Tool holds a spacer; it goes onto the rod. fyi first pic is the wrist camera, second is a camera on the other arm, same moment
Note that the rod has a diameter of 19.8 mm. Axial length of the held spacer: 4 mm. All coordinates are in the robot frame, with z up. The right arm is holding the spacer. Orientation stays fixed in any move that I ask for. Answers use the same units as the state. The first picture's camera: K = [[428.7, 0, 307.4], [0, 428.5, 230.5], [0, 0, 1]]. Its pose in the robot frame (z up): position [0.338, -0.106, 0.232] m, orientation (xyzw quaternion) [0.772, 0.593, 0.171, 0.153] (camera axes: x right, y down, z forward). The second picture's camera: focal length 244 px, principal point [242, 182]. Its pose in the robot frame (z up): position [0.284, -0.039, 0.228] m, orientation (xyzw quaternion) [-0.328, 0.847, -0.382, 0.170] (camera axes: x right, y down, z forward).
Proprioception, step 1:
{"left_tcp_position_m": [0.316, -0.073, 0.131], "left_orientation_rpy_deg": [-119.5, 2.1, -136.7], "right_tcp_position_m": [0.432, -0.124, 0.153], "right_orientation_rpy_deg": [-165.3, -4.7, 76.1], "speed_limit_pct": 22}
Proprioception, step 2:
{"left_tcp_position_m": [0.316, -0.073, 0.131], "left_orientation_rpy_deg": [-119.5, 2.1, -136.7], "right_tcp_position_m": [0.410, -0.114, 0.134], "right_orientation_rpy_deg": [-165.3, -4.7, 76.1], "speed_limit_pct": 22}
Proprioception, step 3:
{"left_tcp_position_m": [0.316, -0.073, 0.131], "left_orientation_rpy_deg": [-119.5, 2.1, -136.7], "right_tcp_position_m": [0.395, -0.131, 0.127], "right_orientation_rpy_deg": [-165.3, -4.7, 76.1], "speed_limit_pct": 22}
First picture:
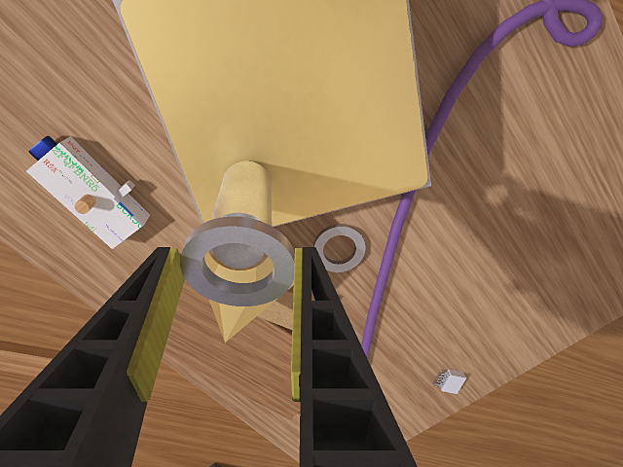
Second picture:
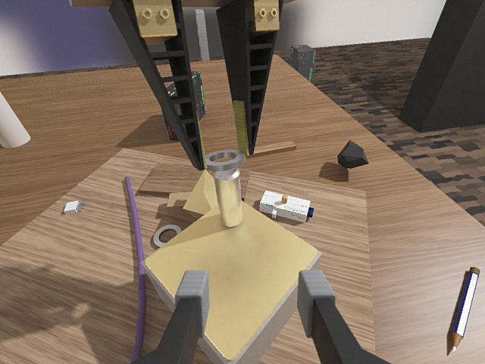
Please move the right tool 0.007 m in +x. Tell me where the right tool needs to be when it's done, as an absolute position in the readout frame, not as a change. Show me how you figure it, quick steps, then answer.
Now at [0.395, -0.131, 0.127]
Move by [0.007, 0.000, 0.000]
x: 0.395 + 0.007 = 0.402
y: -0.131 + 0.000 = -0.131
z: 0.127 + 0.000 = 0.127
Final answer: [0.402, -0.131, 0.127]
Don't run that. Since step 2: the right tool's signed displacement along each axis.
[-0.015, -0.017, -0.007]
